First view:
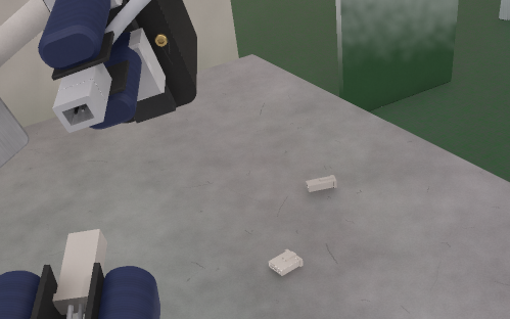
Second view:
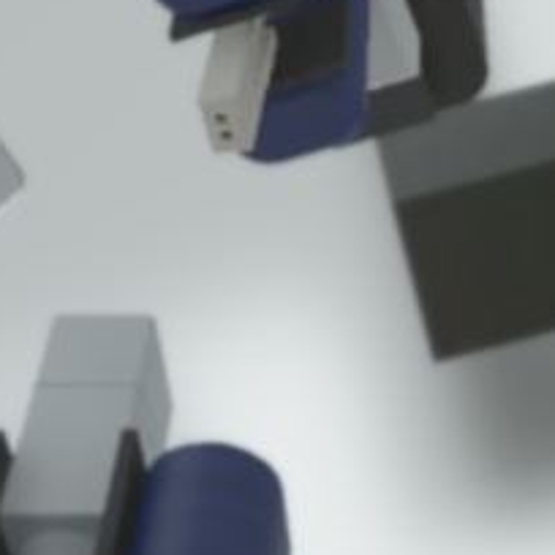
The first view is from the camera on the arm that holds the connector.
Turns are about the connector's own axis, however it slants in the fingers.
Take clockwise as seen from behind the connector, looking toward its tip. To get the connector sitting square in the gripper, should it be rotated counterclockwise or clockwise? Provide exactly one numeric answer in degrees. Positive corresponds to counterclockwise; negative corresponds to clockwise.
-10
